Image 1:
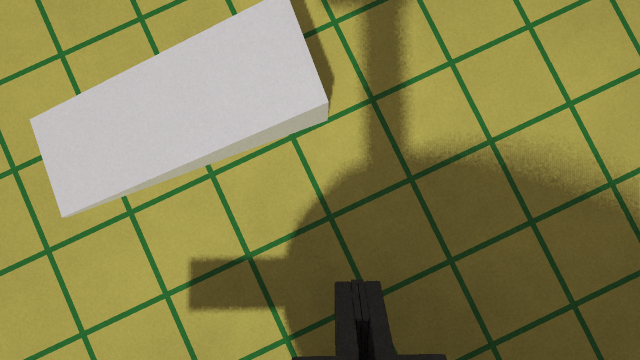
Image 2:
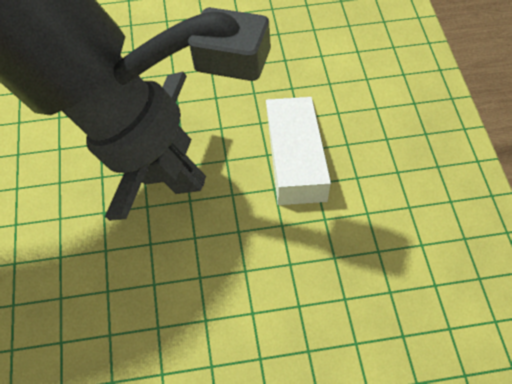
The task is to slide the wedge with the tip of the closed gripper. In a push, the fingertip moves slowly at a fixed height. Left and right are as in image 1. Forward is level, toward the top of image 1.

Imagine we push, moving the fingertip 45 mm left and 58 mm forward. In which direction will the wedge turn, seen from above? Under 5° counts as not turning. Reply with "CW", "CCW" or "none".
none

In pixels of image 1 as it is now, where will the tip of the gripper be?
[217, 126]
